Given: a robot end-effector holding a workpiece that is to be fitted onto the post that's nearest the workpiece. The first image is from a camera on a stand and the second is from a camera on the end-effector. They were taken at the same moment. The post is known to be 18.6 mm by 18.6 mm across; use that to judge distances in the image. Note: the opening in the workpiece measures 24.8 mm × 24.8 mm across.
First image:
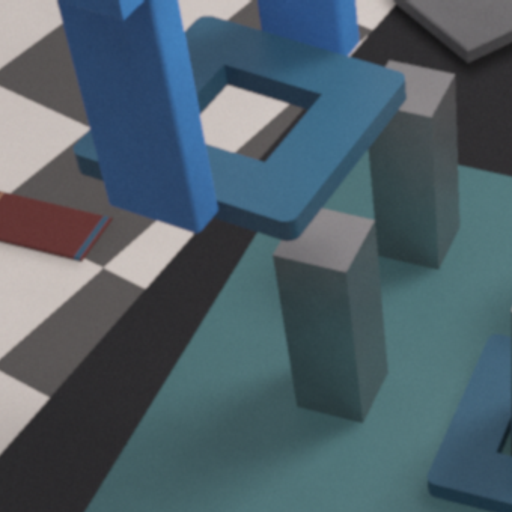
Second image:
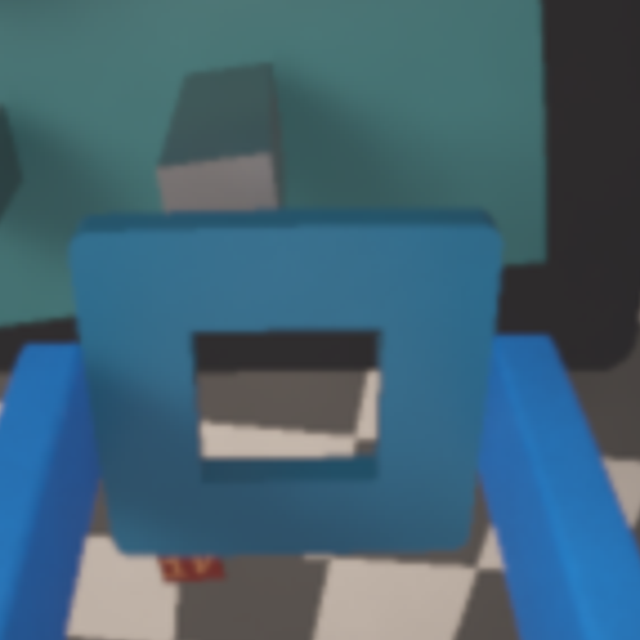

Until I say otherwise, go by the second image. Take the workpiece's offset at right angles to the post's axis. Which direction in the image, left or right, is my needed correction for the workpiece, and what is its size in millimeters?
Left, 11.1 mm

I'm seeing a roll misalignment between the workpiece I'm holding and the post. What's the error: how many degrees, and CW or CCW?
6° CW

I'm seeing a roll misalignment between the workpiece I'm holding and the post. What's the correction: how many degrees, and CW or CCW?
6° CCW

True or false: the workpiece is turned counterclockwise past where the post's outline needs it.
False

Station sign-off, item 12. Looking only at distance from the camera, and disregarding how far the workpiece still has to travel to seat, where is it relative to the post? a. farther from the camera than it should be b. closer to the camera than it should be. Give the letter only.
a

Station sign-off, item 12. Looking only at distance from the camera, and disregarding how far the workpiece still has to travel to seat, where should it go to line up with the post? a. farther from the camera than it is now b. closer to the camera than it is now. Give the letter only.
b

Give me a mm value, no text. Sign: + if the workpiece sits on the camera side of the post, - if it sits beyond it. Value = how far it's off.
-8.8
